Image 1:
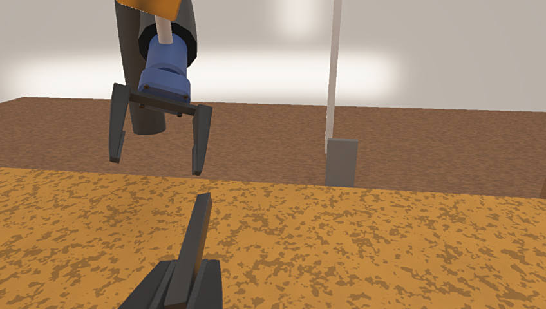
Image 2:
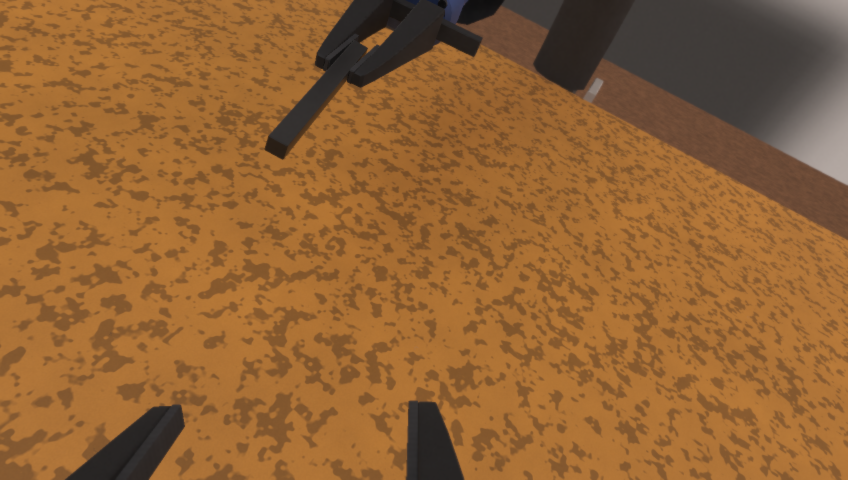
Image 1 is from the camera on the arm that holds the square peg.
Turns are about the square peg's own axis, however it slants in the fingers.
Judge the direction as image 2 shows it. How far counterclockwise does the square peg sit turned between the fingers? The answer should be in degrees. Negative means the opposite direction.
-7.6

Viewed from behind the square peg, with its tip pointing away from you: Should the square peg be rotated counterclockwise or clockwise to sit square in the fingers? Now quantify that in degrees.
Clockwise, 7.6°
